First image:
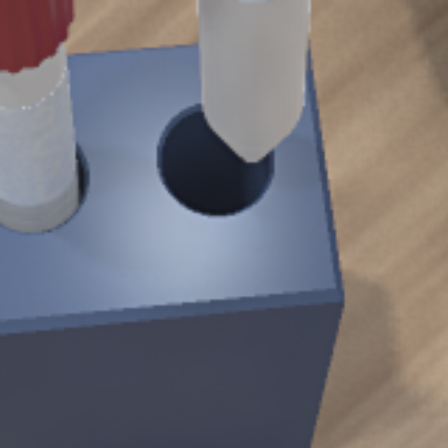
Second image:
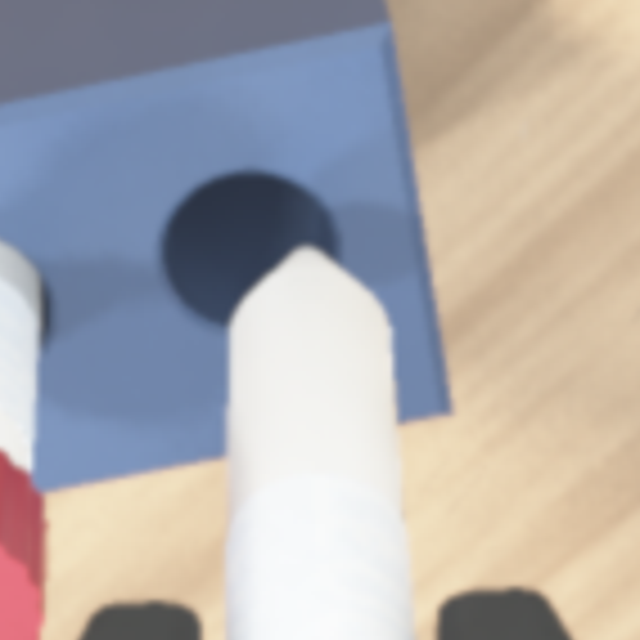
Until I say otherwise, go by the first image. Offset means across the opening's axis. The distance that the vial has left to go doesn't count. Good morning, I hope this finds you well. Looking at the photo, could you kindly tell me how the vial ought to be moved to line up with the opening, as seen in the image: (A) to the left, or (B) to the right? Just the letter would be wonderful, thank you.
A

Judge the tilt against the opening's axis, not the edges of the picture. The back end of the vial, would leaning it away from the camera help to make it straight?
Yes

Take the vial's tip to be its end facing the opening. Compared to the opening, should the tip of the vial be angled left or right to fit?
Left.
